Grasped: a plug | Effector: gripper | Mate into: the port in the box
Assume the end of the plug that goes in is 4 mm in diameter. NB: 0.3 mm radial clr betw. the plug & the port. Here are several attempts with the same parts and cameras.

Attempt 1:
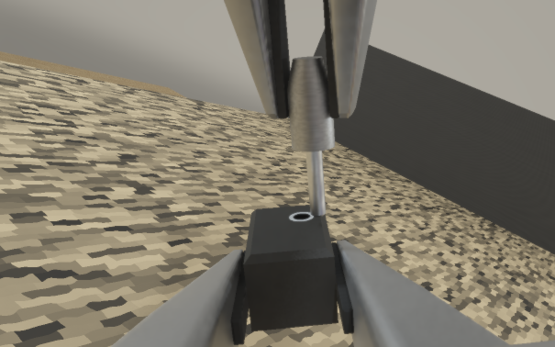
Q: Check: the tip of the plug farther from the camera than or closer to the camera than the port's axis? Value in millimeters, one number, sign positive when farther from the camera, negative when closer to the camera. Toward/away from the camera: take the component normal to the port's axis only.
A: -4.6

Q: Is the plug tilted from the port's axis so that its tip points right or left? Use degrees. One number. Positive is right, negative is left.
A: 0
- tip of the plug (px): (318, 215)
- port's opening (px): (301, 216)
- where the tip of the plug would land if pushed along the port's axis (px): (318, 222)
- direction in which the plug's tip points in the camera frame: [0.06, 0.94, 0.32]
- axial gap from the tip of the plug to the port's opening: 1.9 mm

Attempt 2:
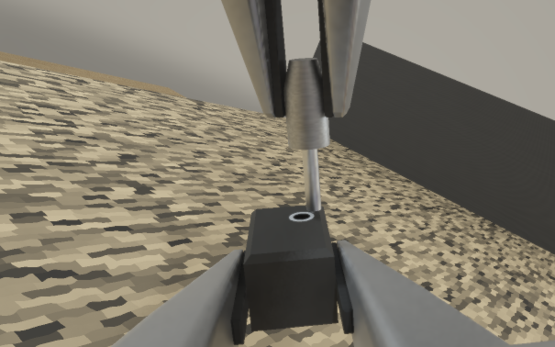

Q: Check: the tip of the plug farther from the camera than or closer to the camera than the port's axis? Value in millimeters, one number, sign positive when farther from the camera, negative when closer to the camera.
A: 0.3

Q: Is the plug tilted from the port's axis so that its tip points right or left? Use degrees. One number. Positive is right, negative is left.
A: 0
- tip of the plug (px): (314, 210)
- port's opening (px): (301, 216)
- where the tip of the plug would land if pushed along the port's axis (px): (314, 215)
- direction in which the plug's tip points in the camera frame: [0.06, 0.94, 0.32]
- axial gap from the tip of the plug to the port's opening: 1.3 mm

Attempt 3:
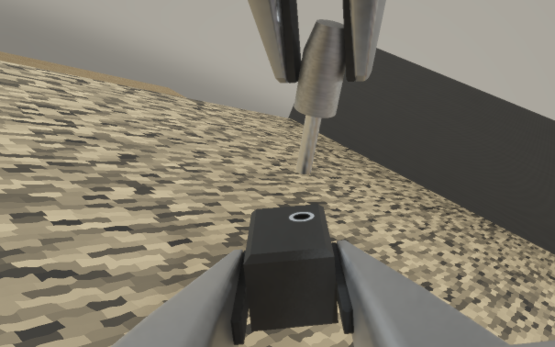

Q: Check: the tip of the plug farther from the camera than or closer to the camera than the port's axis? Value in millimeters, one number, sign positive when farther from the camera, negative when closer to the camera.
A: 3.7

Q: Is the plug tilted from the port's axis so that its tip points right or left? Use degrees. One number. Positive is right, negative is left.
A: -13
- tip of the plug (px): (303, 172)
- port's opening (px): (301, 216)
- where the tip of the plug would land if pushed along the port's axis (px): (306, 211)
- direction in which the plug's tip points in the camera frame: [-0.19, 0.86, 0.48]
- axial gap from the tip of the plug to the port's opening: 10.9 mm

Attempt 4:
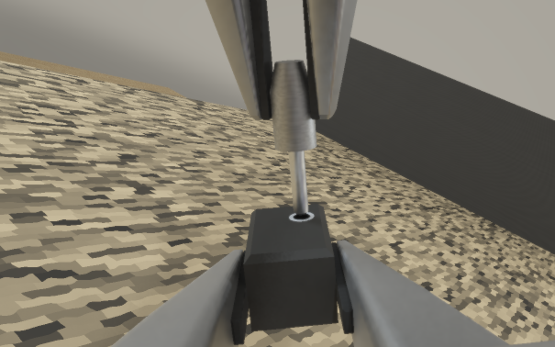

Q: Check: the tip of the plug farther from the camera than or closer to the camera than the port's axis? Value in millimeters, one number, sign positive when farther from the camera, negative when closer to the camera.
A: 0.0

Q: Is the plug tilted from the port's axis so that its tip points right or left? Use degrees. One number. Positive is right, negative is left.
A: 0
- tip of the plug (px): (301, 213)
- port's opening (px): (301, 216)
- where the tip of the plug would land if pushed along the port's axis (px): (301, 216)
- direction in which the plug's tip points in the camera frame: [0.06, 0.94, 0.32]
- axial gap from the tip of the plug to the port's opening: 1.0 mm
